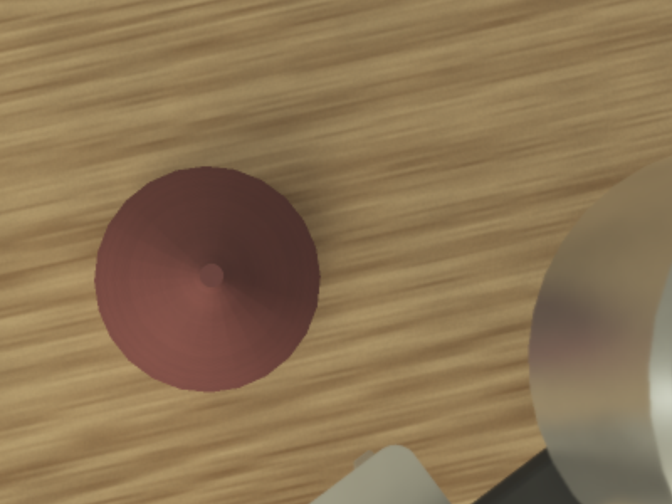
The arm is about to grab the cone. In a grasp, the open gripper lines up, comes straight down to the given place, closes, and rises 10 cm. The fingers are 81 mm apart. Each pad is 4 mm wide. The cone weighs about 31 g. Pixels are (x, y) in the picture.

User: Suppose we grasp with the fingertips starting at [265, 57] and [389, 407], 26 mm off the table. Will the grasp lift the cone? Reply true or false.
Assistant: false
